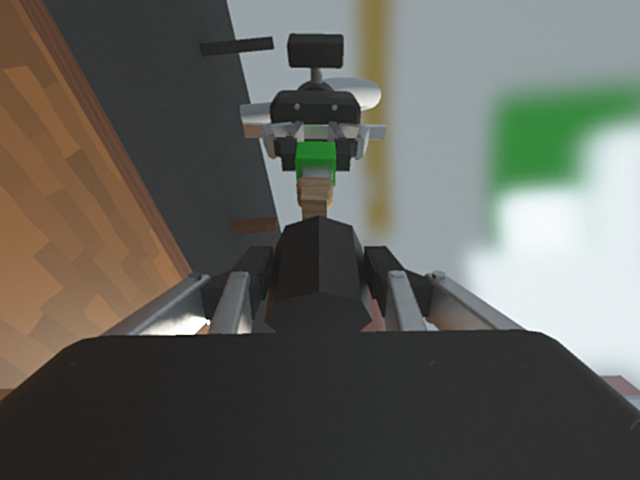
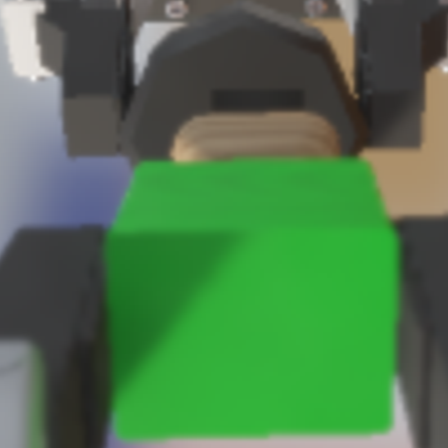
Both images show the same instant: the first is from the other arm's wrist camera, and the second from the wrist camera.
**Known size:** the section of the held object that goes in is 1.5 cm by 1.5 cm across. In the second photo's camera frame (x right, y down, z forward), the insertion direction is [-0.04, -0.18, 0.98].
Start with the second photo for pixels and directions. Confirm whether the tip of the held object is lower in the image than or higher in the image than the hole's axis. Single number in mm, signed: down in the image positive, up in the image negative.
0.0

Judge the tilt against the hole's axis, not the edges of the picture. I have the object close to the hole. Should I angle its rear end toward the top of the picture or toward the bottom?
Top

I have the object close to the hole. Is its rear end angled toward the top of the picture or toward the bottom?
Bottom

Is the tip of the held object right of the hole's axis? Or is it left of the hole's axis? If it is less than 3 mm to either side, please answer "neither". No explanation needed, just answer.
neither

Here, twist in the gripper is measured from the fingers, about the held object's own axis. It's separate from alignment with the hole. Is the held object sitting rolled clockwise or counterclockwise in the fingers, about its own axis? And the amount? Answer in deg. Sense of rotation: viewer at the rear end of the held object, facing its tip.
0.5° clockwise
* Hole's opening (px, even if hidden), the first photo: [313, 243]
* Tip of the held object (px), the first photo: [314, 210]
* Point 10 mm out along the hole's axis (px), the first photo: [313, 229]
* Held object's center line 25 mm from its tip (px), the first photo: [315, 186]
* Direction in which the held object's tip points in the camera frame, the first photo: [0.02, 0.67, -0.74]
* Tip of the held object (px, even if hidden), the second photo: [258, 160]
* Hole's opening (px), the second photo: [259, 134]
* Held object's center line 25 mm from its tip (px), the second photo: [257, 206]
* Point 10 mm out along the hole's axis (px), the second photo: [259, 143]
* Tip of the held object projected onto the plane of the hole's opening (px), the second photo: [258, 134]
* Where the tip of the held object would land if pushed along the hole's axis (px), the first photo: [313, 243]

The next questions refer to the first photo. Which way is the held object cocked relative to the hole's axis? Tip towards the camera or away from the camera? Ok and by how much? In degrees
3.9° towards

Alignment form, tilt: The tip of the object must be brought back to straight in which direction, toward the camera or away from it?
The tip must be brought back 3.9° away from the camera.

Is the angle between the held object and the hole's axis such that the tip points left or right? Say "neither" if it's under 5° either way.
neither
